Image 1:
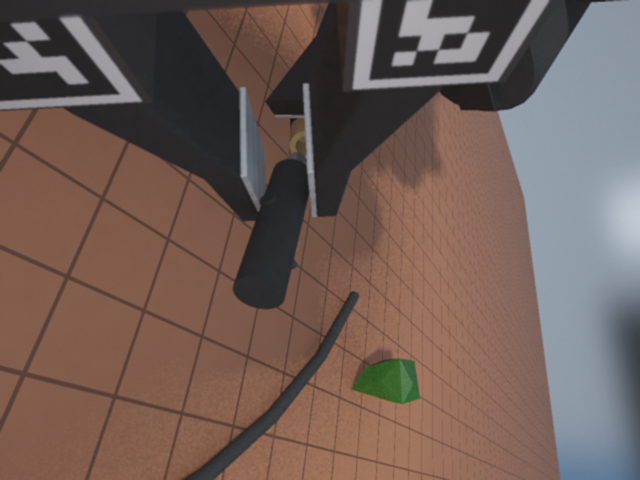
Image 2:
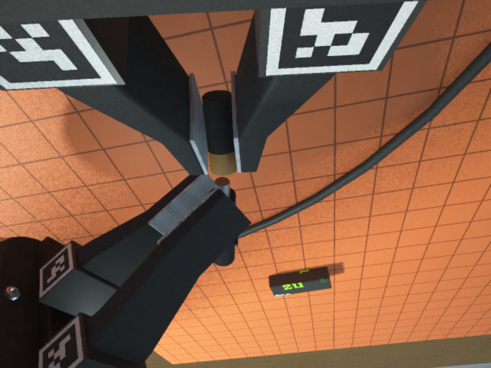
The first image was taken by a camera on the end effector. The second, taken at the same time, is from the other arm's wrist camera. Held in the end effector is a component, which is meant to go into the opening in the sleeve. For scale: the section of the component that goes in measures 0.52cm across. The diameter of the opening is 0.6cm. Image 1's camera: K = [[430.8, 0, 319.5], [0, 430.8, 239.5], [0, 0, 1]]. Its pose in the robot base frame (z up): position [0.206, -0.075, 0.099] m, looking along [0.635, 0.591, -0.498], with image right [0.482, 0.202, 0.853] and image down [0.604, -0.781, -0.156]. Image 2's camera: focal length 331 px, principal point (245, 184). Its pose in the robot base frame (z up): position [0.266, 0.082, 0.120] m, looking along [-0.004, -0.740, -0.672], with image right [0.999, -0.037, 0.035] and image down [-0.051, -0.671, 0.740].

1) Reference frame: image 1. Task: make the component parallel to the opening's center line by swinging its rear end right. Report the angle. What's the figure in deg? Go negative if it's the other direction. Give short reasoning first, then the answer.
Leading end at (296, 160)
30 mm back along its center line: (271, 249)
If it were straight, that would be at (297, 249)
The difference has a component of 26.3 px left
At about 5.12 px/mm, that's 26.3 / 5.12 = 5.1 mm
Its rear end leans asin(5.1 / 30) = 10° that way, so its leading end points right
Answer: +10
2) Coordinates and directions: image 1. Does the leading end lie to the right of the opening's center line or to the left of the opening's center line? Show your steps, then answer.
Leading end at (296, 160), opening at (307, 146)
Gap along the axis ≈ 6.2 mm
Pushed straight in, it lands at (296, 146)
Its miss has a component of 10.4 px left
Scale that way ≈ 3.93 px/mm
Offset = 10.4 / 3.93 = 2.6 mm
Answer: left
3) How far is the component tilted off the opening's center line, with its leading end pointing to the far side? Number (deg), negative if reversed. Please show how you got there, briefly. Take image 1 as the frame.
Leading end at (296, 160)
30 mm back along its center line: (271, 249)
If it were straight, that would be at (297, 249)
The difference has a component of 1.1 px to the far side
At about 3.54 px/mm, that's 1.1 / 3.54 = 0.3 mm
Its rear end leans asin(0.3 / 30) = 1° that way, so its leading end points to the near side
Answer: -1
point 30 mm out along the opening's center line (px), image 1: (310, 227)
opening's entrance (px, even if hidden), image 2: (224, 168)
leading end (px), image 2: (222, 181)
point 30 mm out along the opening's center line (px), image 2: (230, 240)
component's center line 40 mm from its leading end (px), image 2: (223, 255)
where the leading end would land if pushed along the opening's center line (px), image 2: (220, 165)
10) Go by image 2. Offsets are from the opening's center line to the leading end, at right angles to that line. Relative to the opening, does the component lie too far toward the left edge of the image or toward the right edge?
It lies too far toward the left edge.
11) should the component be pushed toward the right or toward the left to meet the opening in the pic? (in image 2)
toward the right
